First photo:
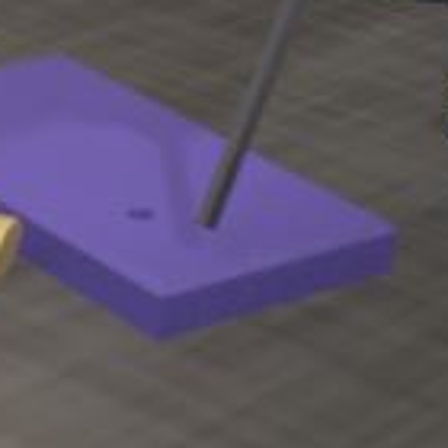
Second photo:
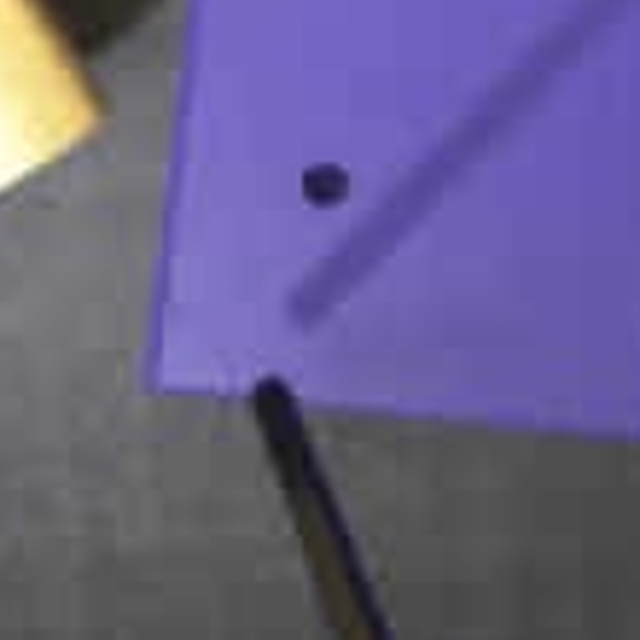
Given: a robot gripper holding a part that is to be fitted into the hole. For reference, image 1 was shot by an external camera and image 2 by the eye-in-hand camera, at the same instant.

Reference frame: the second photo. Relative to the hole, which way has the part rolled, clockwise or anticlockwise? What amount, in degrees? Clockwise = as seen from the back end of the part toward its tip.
Hard to tell from this view: somewhere between 2 deg clockwise and 33 deg anticlockwise. A closer look or another angle would help.
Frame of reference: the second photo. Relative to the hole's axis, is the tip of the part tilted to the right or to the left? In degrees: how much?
21 deg left
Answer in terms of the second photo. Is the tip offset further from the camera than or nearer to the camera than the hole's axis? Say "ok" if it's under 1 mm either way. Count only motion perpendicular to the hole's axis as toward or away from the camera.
Further
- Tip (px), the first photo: (205,226)
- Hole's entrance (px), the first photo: (140,214)
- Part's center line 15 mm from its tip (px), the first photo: (251,109)
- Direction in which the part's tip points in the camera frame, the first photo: [-0.36, 0.92, 0.15]
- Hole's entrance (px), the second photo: (324,184)
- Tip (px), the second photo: (268,392)
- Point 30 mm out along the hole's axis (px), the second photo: (256,428)
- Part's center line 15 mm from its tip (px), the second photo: (319,526)
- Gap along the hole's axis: 4.1 mm
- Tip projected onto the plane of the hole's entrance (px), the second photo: (277,360)
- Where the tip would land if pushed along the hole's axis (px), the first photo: (201,258)
